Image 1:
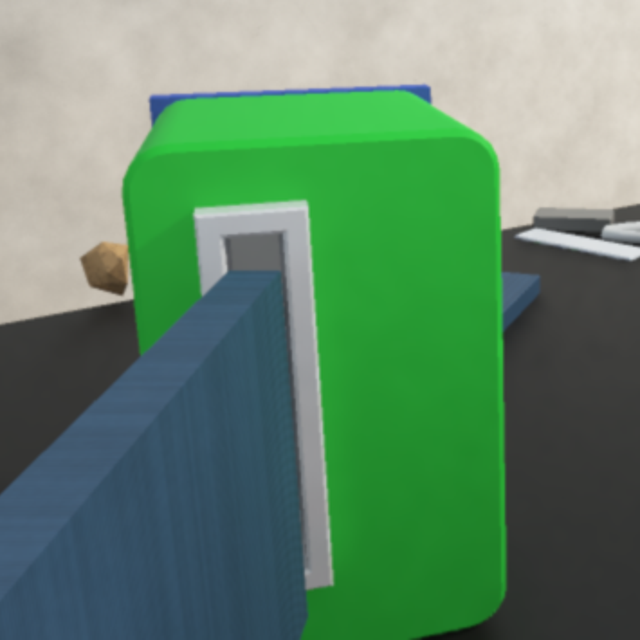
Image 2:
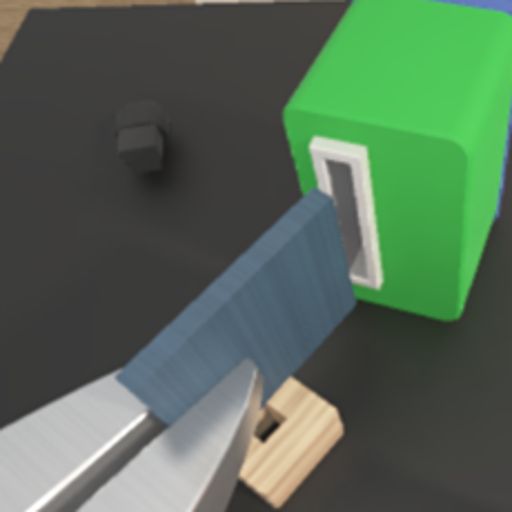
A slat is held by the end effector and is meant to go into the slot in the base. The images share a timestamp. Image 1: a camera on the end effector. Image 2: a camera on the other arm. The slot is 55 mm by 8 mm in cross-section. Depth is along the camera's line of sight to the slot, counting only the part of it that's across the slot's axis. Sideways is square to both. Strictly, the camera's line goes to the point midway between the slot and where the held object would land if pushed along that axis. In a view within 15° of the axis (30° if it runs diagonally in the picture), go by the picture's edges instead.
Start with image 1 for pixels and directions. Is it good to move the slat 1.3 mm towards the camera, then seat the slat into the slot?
Not yet. Swing the slat's rear end 18° right, pivoting on its leading end. Then make that move, and guide it straight in.
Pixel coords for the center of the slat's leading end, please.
[271, 452]
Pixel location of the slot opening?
[268, 414]
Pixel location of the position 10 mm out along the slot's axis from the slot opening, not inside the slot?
[270, 445]
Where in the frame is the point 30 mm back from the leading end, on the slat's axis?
[191, 596]
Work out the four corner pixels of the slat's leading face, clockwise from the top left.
[229, 269], [281, 269], [308, 615], [262, 615]
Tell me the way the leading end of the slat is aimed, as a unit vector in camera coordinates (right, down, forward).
[0.02, -0.26, 0.97]
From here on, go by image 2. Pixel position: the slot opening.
[348, 227]
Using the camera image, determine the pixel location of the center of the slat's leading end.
[338, 252]
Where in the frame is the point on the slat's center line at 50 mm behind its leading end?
[227, 366]
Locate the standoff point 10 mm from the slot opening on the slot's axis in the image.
[337, 251]
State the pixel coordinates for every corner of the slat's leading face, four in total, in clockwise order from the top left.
[314, 186], [333, 196], [357, 303], [342, 294]
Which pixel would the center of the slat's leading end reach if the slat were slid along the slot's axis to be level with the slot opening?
[348, 230]
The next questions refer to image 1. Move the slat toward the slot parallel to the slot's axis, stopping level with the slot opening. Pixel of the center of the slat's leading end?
[268, 422]
